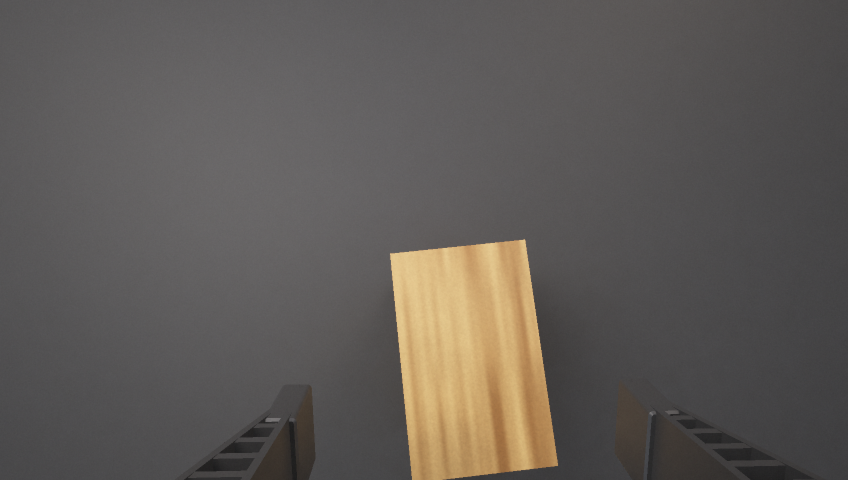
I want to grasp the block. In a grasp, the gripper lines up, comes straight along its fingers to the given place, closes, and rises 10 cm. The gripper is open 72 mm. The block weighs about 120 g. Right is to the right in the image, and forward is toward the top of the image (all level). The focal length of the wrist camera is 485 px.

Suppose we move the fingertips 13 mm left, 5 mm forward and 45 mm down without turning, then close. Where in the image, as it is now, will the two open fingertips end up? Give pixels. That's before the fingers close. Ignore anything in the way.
[302, 381] and [519, 377]

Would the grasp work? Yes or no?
No
